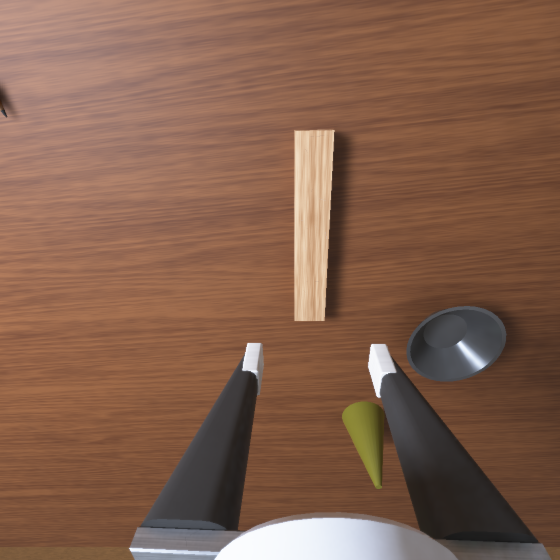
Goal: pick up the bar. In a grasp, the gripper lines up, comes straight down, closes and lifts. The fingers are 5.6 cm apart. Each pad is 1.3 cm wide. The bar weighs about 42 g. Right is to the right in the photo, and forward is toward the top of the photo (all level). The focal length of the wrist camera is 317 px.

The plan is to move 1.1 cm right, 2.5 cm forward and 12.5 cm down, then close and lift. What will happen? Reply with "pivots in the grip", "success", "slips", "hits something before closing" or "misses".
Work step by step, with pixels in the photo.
Open fingertips: (288, 234) and (355, 233)
Their height above the table: 0.6 cm
Way in: clear.
The fingers overlap it by 0.9 cm from their tips.
Width at the pads: 2.8 cm
Once gripped, the pads press on it head-on.
Weight: about 42 g
Center of mass: (311, 236), 0.2 cm horizontally from the middle of where it's gripped
The pads can hold that.
Answer: success

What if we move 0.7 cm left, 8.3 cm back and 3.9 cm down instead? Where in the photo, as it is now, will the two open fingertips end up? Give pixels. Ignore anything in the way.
(261, 405) and (334, 407)

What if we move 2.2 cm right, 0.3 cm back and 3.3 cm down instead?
(303, 324) and (393, 324)

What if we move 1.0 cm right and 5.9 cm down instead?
(285, 298) and (366, 298)

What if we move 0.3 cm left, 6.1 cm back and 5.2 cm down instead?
(267, 371) and (341, 372)
